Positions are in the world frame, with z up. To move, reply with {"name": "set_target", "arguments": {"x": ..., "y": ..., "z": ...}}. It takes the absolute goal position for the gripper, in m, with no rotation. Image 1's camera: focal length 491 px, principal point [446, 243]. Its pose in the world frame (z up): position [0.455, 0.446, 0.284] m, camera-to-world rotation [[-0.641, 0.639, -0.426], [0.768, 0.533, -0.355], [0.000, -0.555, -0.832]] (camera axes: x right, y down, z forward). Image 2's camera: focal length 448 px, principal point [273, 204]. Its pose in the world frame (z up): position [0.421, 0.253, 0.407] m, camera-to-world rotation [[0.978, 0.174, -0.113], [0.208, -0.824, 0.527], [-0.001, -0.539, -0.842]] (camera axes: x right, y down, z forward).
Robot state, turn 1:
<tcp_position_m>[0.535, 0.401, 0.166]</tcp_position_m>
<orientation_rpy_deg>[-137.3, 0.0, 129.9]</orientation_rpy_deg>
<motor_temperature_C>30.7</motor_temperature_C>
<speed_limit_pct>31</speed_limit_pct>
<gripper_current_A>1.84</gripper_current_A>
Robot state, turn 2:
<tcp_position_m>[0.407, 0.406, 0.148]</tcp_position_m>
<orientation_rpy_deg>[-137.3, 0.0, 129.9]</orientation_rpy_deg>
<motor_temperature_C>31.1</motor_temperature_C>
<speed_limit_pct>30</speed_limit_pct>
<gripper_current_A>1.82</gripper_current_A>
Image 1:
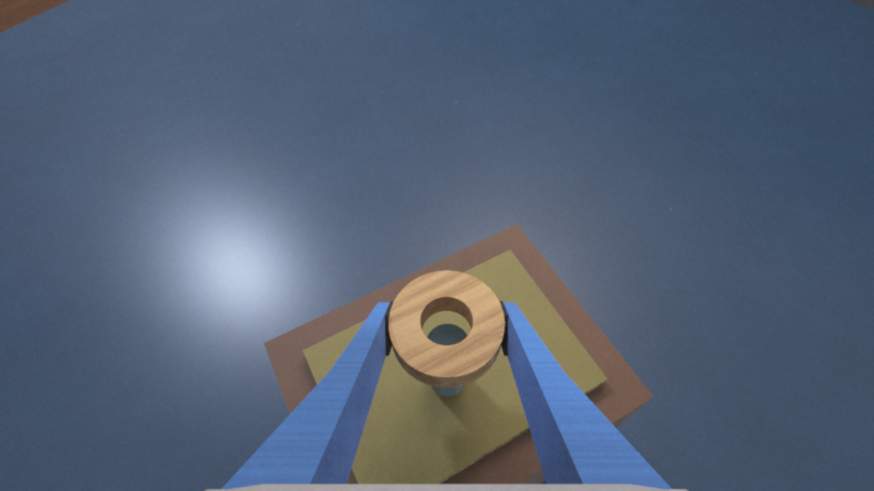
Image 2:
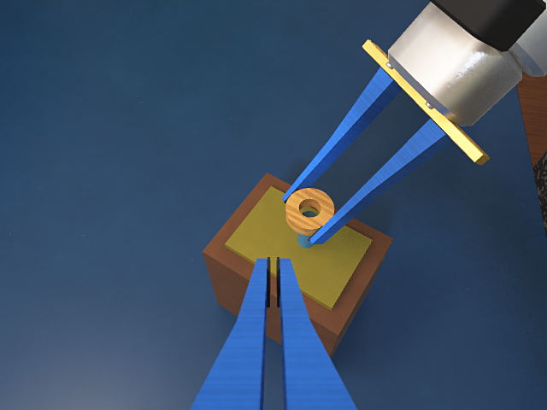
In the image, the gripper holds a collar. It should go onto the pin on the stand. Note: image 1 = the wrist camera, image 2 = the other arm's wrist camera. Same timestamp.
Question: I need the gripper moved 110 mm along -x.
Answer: {"name": "set_target", "arguments": {"x": 0.297, "y": 0.406, "z": 0.148}}

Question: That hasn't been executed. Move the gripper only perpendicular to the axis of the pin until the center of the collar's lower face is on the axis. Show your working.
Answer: Now at [0.407, 0.406, 0.148]
Move by [0.000, 0.001, 0.000]
x: 0.407 + 0.000 = 0.407
y: 0.406 + 0.001 = 0.407
z: 0.148 + 0.000 = 0.148
Final answer: {"name": "set_target", "arguments": {"x": 0.407, "y": 0.407, "z": 0.148}}
